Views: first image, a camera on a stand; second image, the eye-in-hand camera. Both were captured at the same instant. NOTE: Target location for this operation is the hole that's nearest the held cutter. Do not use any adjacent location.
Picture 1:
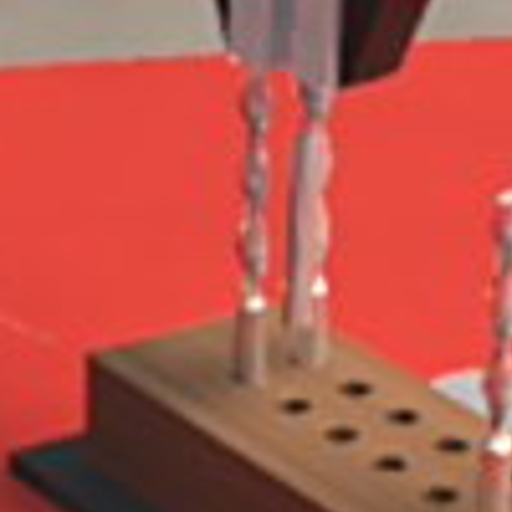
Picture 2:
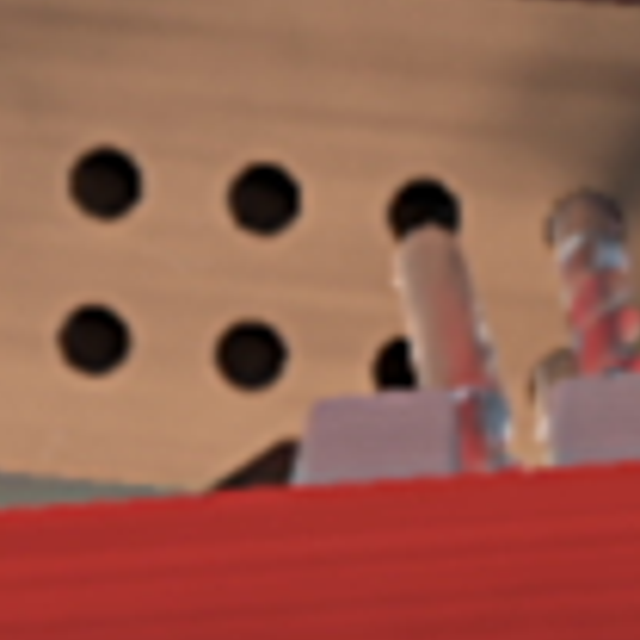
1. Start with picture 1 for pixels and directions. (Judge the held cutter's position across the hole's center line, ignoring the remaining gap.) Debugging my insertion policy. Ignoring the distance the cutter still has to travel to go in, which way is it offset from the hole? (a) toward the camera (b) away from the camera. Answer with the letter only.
b
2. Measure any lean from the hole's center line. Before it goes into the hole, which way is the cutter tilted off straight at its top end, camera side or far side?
Far side
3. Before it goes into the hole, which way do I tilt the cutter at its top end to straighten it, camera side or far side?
Camera side
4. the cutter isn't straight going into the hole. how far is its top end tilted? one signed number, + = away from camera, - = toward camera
+9°
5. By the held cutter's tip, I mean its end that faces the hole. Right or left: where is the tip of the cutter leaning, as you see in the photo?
left
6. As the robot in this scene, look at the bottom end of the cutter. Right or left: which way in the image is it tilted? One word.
left
